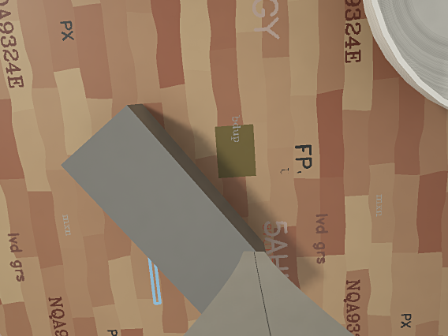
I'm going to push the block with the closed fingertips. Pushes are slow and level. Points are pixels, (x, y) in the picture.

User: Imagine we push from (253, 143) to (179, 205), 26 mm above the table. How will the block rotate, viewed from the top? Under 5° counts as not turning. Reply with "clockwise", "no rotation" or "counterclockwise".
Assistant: no rotation
